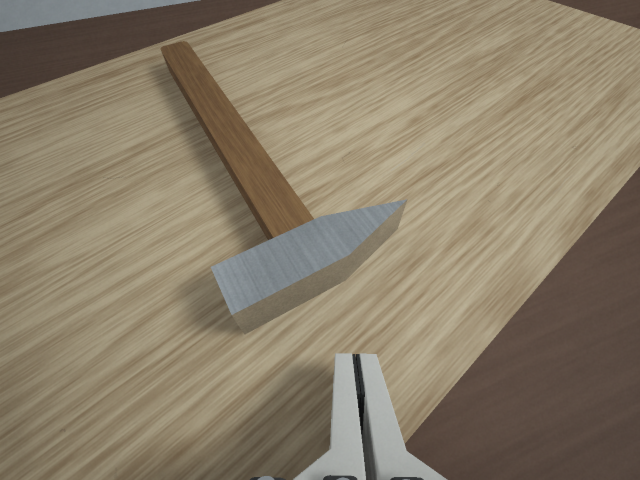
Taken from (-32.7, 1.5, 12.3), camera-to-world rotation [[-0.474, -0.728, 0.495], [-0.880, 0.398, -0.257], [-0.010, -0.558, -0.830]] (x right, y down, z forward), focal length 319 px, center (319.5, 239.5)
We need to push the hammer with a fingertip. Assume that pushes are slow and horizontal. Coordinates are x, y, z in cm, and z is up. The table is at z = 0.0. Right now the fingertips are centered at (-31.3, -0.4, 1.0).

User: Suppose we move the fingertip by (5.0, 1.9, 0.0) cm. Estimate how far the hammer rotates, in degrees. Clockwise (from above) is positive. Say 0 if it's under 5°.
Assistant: 25

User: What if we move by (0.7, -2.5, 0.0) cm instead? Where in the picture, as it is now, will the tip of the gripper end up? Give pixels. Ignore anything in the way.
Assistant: (404, 324)

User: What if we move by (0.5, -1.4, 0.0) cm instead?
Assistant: (382, 343)

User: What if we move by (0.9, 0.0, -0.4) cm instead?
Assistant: (340, 356)

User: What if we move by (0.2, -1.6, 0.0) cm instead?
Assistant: (390, 349)
